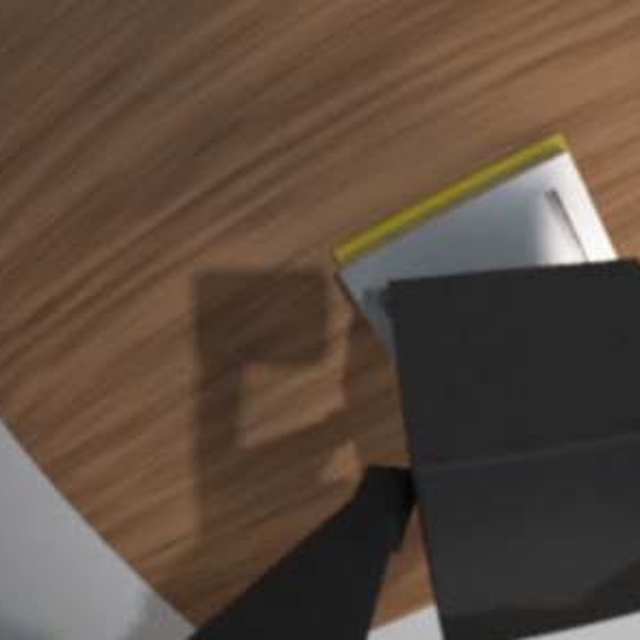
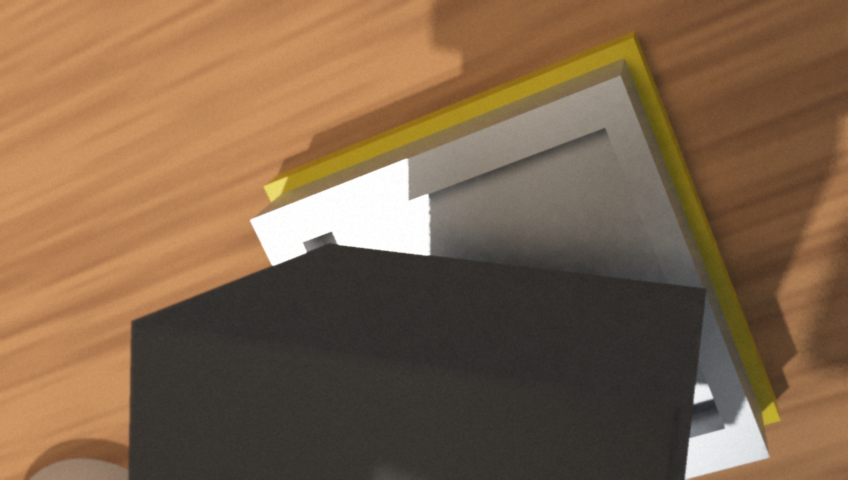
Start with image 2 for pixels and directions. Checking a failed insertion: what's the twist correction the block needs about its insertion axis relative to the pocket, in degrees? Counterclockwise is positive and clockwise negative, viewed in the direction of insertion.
25°
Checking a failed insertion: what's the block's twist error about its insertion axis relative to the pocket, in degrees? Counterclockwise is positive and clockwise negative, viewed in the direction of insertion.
-25°
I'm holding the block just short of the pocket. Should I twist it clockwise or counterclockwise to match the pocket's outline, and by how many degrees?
Counterclockwise, 25 degrees.
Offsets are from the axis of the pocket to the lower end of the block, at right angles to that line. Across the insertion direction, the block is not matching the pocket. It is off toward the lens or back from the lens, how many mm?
Back from the lens, 1.7 mm.
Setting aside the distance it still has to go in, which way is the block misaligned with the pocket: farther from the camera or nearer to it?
Farther
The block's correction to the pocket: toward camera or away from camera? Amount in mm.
Toward camera, 1.7 mm.
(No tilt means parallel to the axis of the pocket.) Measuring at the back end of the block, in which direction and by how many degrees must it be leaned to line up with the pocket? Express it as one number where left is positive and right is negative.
-7°
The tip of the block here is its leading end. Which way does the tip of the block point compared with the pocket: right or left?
Right
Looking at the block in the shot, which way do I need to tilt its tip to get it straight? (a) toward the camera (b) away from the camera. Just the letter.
a
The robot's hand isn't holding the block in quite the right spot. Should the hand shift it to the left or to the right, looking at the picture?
It should shift it to the left.
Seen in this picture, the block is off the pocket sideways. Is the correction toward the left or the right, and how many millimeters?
Toward the left, 2.9 mm
